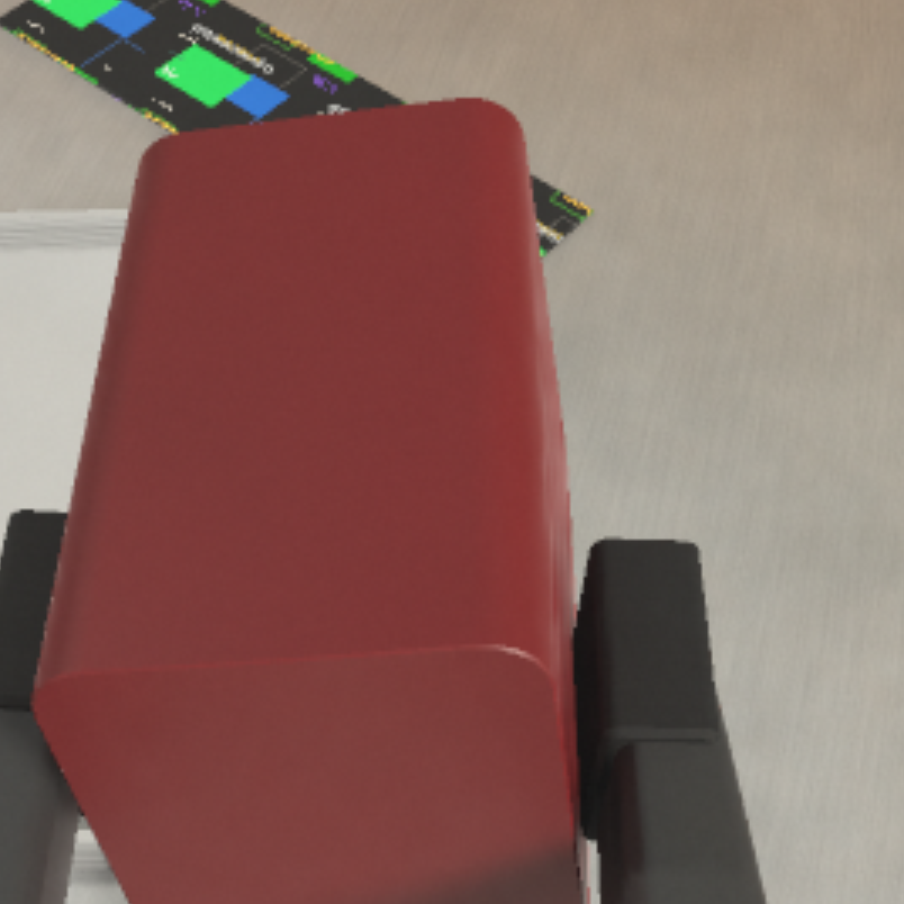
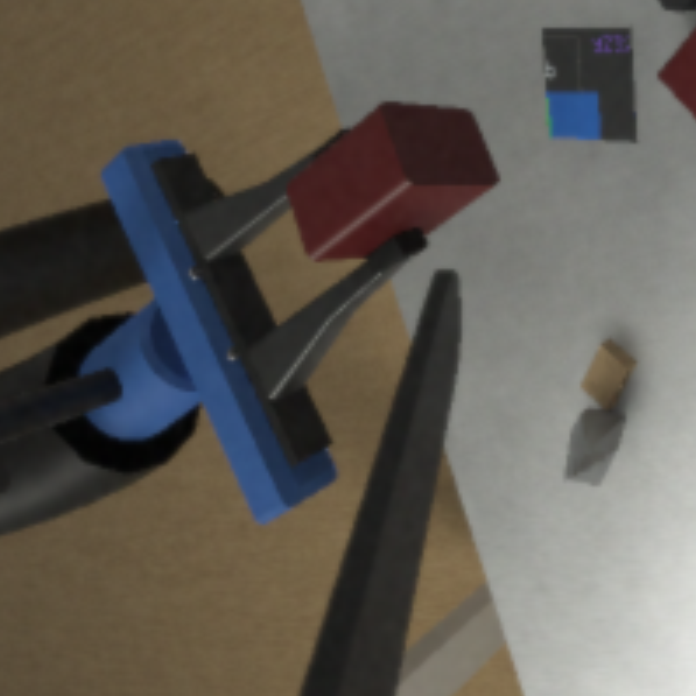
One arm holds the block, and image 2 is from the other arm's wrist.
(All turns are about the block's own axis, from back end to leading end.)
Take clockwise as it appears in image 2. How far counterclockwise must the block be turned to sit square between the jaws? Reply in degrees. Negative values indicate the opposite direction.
+11
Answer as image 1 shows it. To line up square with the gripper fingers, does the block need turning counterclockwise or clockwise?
Clockwise
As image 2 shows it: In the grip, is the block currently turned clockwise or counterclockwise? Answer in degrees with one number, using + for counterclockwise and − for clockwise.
-11
